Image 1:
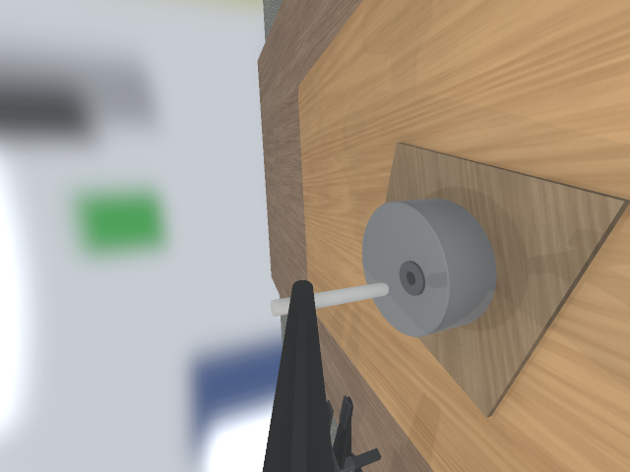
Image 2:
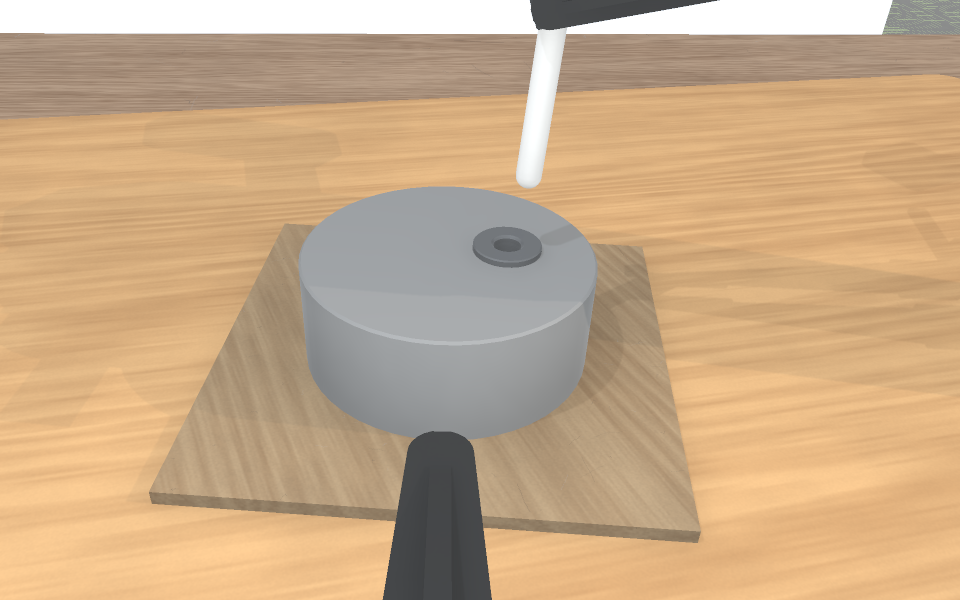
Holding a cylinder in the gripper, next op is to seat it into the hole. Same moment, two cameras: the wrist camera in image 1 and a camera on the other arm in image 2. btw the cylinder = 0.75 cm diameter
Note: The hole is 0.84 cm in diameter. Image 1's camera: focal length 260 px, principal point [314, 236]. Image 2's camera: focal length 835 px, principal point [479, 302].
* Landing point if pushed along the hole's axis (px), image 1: [414, 282]
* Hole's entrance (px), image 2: [507, 243]
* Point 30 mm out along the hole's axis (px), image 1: [366, 286]
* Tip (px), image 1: [387, 288]
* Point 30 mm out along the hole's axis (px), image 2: [514, 150]
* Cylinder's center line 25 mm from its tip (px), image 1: [349, 294]
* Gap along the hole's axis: 19 mm
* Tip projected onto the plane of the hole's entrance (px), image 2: [522, 244]
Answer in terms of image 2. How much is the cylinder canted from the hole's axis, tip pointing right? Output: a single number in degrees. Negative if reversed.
-4.3
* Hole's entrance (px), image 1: [409, 278]
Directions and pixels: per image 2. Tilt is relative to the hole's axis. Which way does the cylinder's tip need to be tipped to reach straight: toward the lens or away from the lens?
Away from the lens, by 6.0°.
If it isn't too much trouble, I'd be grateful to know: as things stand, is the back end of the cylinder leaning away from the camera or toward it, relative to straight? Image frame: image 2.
Away
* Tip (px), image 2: [526, 187]
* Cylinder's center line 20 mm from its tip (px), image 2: [537, 119]
